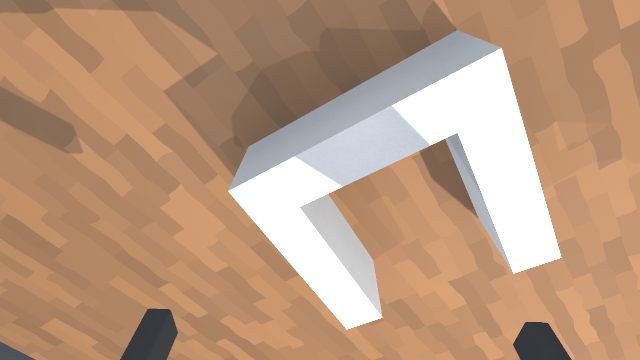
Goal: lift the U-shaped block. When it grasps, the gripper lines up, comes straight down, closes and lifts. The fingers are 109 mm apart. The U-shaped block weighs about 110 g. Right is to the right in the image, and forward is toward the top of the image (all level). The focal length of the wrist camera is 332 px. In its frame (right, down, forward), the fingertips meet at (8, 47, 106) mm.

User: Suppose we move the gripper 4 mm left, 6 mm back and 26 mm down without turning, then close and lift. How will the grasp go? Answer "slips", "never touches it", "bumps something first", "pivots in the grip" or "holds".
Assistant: holds

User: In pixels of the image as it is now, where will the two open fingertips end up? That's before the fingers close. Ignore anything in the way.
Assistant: (194, 271) and (469, 281)
